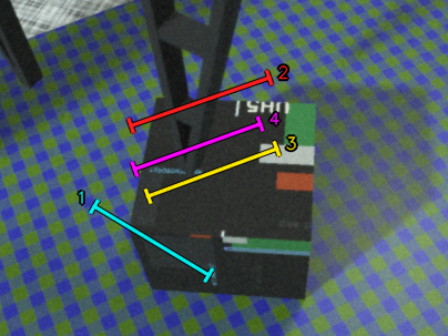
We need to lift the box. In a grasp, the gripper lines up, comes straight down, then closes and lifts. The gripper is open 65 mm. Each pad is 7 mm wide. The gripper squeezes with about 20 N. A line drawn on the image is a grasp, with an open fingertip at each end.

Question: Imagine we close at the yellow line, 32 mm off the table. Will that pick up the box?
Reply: No
